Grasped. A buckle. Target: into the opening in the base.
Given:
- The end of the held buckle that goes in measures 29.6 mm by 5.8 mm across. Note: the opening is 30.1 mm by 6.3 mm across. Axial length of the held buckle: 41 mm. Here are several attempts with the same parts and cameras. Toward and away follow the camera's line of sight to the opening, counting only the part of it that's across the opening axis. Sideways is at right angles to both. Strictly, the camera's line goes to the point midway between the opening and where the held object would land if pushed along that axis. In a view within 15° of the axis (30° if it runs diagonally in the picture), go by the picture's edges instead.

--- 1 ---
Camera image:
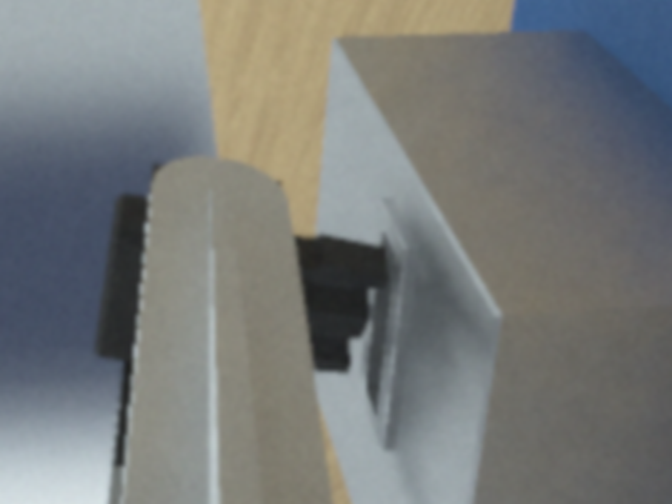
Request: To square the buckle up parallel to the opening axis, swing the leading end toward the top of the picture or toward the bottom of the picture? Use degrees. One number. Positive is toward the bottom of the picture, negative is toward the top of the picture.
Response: -10

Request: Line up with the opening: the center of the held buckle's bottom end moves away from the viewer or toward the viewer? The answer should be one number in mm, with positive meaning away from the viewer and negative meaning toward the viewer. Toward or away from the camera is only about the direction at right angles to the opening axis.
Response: -1.8

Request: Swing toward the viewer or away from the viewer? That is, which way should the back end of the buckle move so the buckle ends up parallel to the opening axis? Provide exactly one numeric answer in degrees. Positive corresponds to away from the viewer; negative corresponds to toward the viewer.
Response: -2
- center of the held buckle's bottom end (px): x=365, y=312
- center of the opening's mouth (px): x=379, y=324
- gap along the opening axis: 1.4 mm

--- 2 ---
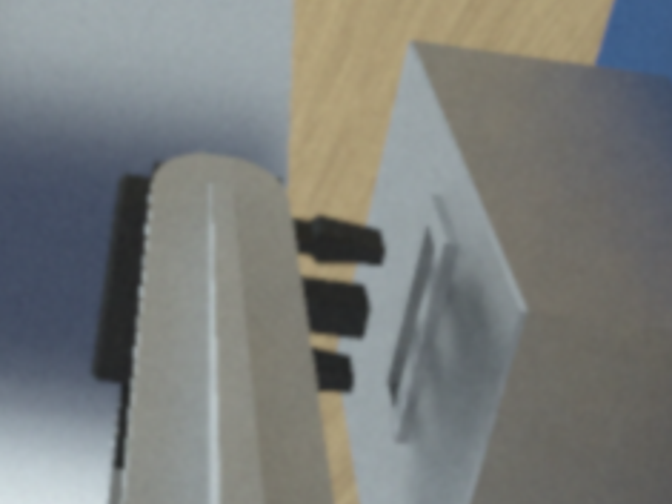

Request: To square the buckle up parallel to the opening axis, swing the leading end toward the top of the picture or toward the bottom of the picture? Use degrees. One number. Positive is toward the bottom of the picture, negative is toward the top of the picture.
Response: 0

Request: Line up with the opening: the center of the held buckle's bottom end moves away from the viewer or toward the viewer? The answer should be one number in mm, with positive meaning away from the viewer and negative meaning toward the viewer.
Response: 0.0

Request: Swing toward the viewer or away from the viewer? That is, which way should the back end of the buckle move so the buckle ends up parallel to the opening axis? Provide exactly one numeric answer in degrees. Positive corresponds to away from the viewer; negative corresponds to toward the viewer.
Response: 0
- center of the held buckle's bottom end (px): x=365, y=312
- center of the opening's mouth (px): x=410, y=317
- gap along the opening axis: 6.9 mm

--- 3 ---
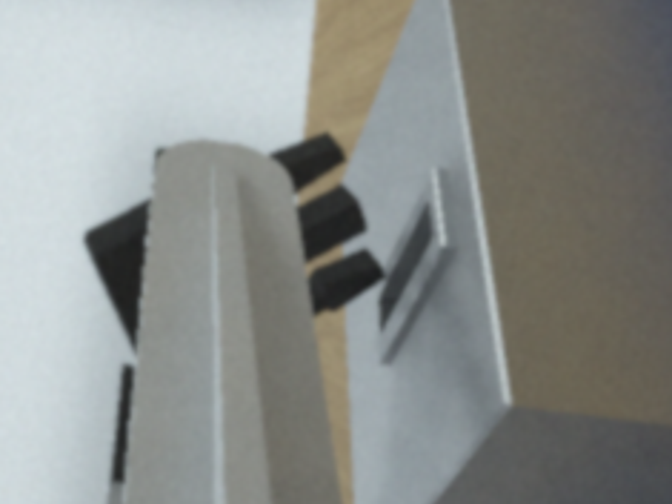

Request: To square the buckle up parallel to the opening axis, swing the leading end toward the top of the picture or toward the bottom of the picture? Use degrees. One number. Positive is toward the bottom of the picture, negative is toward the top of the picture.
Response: 33

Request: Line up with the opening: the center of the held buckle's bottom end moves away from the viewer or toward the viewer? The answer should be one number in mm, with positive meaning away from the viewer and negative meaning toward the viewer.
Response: -4.2

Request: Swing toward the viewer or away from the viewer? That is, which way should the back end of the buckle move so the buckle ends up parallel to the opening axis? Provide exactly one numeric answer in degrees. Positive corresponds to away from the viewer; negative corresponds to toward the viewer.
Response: 1
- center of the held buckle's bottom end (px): x=356, y=205
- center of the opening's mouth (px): x=403, y=270
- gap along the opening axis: 6.9 mm

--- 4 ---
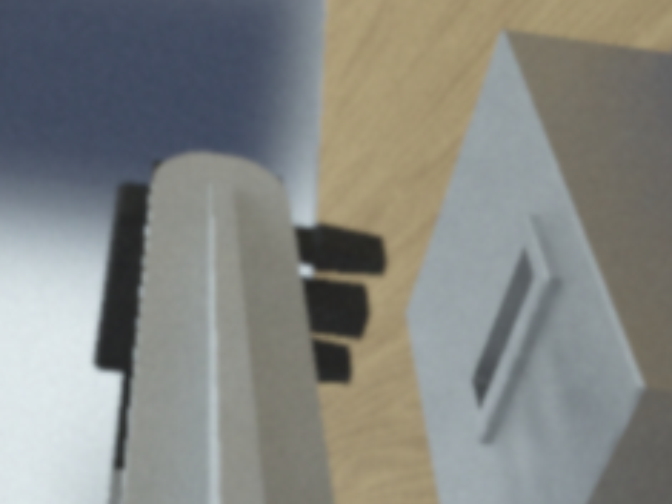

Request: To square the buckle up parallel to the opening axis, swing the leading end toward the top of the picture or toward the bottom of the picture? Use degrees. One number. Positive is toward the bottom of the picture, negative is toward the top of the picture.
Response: 0

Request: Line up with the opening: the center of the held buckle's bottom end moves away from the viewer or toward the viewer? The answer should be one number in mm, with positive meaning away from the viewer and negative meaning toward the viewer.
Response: -0.1

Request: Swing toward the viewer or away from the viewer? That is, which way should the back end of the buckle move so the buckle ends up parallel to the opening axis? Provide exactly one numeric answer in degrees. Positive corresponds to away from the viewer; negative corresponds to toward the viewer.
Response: 0
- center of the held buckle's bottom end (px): x=365, y=312
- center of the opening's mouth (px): x=501, y=330
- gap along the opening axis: 21.2 mm

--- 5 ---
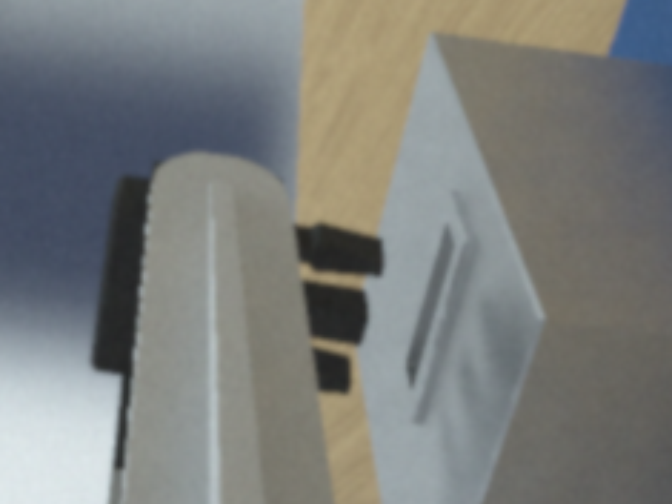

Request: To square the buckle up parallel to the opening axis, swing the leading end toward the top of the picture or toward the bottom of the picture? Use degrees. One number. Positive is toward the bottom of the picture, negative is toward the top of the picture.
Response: -2

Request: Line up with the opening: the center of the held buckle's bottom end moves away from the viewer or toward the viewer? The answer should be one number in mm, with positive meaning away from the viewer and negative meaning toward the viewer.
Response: 7.6

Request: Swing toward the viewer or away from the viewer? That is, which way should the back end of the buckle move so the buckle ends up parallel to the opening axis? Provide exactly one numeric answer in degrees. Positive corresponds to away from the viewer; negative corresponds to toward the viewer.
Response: -3
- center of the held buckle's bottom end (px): x=365, y=318
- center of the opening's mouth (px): x=428, y=307
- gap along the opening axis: 12.0 mm

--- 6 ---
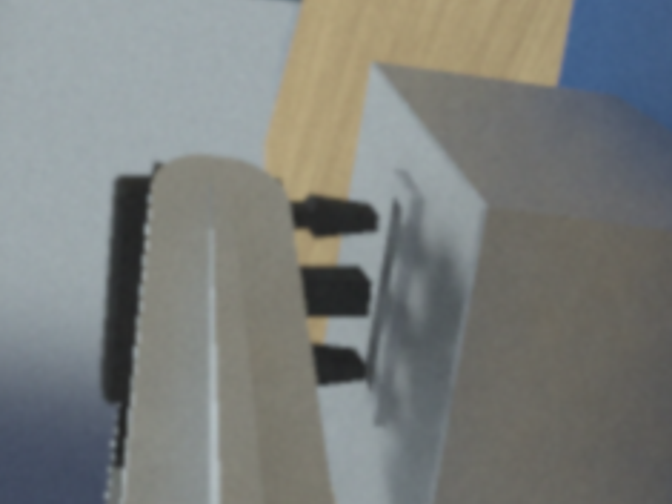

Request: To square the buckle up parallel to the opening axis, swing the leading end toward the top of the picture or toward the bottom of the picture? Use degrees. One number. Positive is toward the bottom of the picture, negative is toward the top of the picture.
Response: 6

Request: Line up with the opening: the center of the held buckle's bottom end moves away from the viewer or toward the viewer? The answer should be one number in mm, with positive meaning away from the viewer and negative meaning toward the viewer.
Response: 0.0

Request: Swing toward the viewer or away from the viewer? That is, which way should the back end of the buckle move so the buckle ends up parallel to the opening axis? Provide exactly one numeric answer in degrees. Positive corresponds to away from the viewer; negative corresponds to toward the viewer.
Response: 5
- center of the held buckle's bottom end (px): x=366, y=291
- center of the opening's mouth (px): x=382, y=293
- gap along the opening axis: 2.5 mm

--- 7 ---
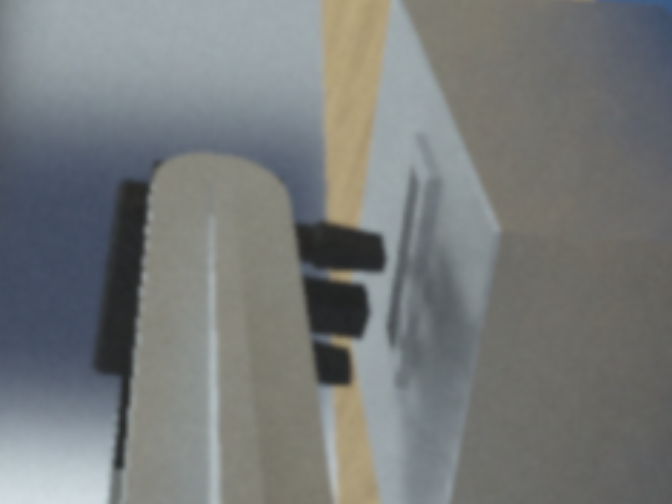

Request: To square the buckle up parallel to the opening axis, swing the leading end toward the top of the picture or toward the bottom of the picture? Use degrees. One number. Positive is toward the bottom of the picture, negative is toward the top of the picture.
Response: -3

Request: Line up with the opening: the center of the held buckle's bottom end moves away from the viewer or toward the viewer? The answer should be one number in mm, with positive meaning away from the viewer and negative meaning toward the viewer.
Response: -5.8

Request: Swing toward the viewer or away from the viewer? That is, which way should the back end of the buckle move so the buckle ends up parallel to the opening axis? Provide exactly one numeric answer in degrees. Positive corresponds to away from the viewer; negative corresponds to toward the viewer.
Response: 3
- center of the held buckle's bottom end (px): x=365, y=312
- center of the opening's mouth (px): x=401, y=259
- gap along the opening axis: 4.3 mm

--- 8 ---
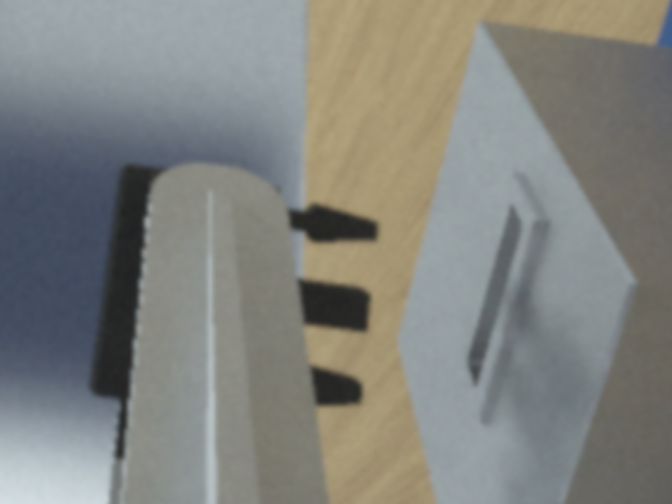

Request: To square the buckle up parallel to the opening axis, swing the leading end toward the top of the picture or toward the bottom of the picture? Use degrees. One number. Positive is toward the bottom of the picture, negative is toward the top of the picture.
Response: 0

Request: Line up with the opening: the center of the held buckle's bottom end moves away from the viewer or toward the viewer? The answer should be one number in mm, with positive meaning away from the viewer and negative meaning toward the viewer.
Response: -3.4

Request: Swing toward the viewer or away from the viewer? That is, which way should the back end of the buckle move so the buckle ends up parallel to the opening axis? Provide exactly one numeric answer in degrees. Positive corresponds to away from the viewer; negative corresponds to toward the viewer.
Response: 0
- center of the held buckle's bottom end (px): x=366, y=309
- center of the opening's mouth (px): x=493, y=297
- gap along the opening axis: 18.5 mm
